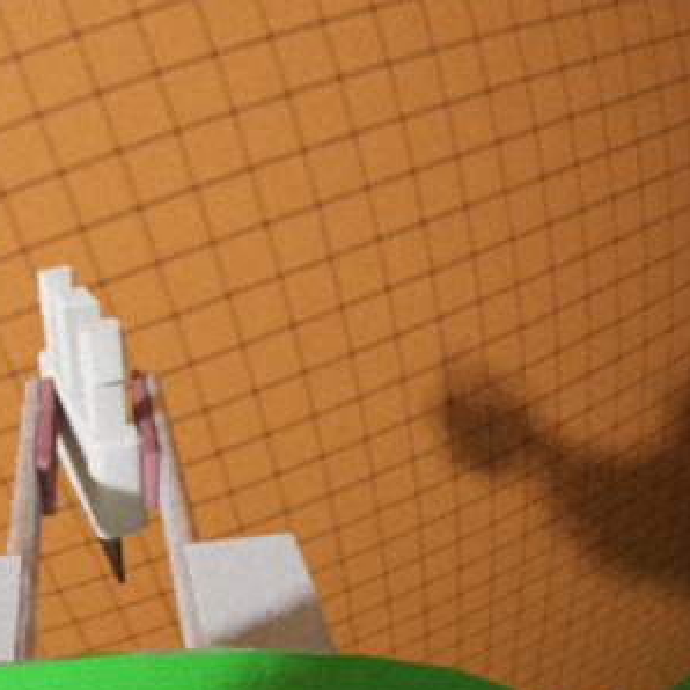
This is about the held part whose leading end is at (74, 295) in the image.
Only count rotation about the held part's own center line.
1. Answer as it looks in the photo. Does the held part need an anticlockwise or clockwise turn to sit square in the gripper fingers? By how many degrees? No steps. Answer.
Clockwise, 14 deg

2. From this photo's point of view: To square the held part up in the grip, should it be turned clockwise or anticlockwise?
Clockwise
